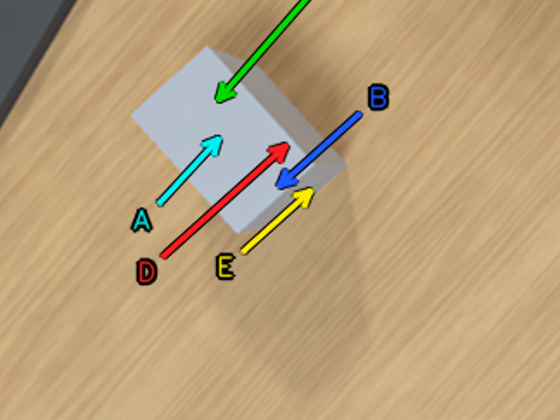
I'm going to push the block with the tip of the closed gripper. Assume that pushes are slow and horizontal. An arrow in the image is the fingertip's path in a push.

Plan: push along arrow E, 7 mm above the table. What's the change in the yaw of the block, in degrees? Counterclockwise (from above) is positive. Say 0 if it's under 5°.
36
